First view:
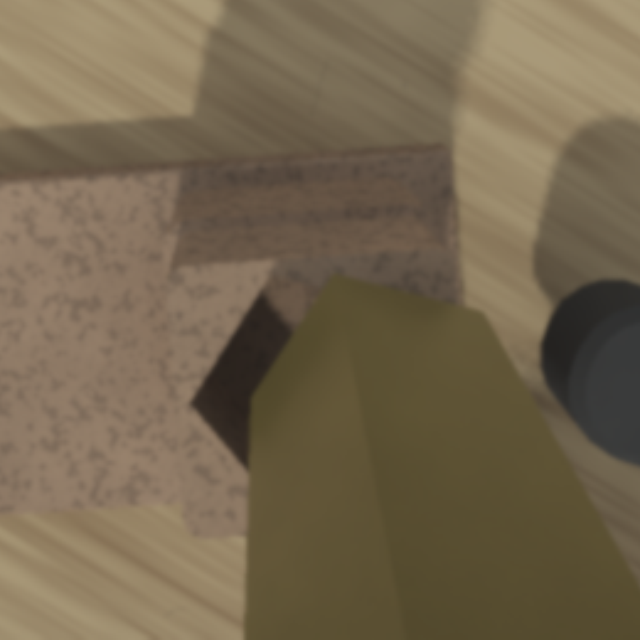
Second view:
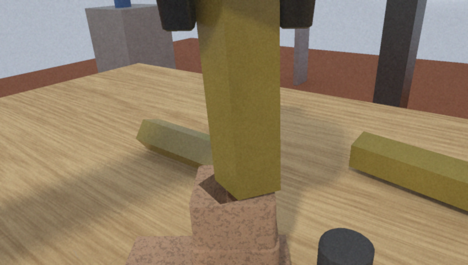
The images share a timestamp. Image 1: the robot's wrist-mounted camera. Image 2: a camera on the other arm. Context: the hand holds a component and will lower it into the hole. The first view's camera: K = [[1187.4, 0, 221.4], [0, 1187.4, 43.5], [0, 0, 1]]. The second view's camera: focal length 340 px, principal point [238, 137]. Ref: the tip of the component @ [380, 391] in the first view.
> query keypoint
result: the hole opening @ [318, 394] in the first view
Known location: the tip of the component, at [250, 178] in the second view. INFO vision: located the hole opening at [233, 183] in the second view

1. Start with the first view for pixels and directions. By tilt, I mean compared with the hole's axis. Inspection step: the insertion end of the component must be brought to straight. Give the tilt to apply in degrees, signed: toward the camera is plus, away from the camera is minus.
-3°
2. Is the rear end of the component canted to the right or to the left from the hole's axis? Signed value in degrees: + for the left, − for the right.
2
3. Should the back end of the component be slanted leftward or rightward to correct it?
It should be slanted rightward.
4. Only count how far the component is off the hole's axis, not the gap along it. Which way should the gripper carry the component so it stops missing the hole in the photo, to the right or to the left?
It should carry it to the left.
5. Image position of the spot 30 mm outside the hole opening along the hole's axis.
[335, 475]
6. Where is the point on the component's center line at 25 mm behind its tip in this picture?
[400, 469]
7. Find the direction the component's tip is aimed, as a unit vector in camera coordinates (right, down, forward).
[0.04, -0.10, 0.99]
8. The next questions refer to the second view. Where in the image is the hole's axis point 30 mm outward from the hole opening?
[231, 132]
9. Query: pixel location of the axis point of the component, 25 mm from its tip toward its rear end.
[247, 137]
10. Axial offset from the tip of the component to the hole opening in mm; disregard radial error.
2.6 mm
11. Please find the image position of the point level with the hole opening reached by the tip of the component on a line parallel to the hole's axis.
[250, 182]
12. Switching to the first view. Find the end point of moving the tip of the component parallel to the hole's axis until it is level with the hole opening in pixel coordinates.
[378, 385]
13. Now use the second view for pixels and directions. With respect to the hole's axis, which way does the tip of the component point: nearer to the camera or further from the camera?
Further
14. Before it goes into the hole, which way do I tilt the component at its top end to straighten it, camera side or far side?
Far side
